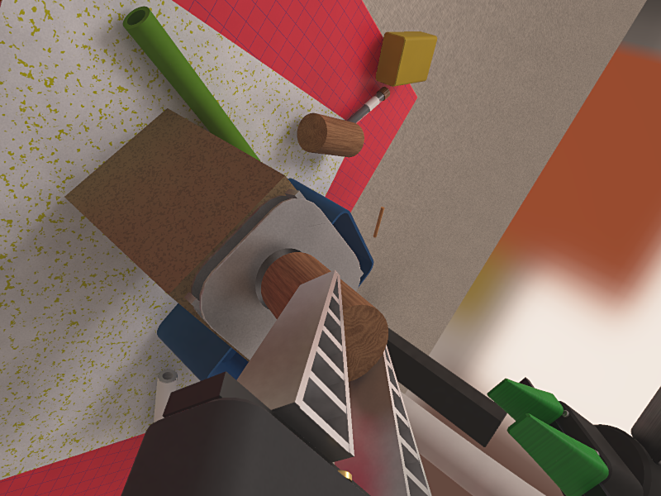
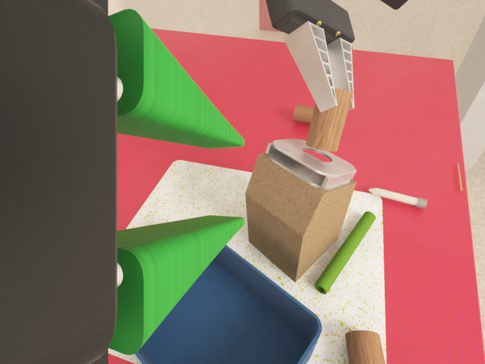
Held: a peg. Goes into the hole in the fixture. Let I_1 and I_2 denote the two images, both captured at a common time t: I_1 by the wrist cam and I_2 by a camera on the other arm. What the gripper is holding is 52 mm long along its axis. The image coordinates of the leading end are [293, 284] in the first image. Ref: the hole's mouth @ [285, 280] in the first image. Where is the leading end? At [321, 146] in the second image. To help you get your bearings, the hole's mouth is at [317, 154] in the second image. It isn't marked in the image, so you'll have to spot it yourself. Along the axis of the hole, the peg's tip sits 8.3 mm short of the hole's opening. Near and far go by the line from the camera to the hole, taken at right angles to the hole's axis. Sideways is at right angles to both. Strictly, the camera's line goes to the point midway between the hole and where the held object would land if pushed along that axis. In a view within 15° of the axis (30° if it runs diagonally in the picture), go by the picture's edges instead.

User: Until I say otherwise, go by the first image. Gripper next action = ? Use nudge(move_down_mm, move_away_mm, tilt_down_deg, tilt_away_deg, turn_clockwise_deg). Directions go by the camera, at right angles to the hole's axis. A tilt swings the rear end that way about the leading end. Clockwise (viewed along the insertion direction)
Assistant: nudge(0.3, 1.0, -10, 2, 0)
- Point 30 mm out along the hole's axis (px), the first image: [321, 299]
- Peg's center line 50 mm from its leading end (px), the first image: [347, 341]
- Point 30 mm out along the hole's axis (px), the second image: [330, 125]
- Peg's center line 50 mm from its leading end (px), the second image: [335, 91]
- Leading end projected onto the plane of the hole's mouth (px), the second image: [317, 154]
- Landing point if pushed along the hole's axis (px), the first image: [284, 279]
